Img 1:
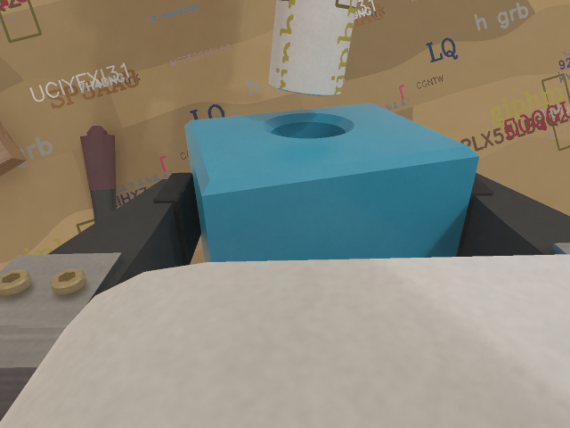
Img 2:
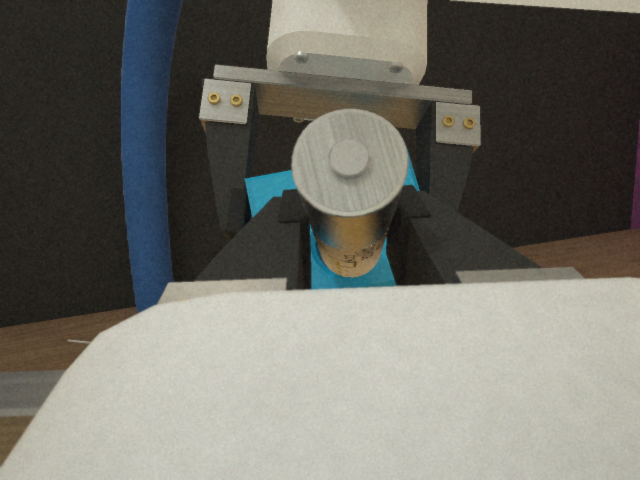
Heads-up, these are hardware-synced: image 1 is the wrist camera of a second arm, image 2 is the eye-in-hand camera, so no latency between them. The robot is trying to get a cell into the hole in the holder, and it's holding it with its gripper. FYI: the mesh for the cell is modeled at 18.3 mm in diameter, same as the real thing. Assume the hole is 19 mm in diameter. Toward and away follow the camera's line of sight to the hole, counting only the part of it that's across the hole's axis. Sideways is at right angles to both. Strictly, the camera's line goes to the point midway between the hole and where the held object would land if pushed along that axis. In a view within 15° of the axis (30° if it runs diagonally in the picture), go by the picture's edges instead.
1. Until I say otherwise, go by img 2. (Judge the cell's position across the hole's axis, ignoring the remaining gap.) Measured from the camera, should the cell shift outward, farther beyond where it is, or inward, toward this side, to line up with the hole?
Outward

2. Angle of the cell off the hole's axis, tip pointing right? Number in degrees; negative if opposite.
6

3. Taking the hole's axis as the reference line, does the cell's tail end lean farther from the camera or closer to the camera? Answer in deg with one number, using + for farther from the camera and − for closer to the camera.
-5

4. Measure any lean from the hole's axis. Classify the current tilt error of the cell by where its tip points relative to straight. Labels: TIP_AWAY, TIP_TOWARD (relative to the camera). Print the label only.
TIP_AWAY
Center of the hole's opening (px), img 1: (308, 124)
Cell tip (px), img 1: (304, 88)
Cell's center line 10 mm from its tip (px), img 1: (310, 45)
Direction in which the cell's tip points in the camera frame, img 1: [-0.12, 0.89, 0.45]
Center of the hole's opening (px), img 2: (345, 243)
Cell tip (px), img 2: (350, 247)
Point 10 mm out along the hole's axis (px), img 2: (349, 234)
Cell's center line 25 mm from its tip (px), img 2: (350, 226)
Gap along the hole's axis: 8 mm
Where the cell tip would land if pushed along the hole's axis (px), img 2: (347, 253)
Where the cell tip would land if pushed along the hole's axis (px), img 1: (304, 120)

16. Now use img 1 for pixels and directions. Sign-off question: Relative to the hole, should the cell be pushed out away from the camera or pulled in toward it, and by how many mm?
In toward the camera, 3 mm

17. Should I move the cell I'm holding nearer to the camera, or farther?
I should move it nearer.

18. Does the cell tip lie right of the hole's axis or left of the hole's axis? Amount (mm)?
1 mm left
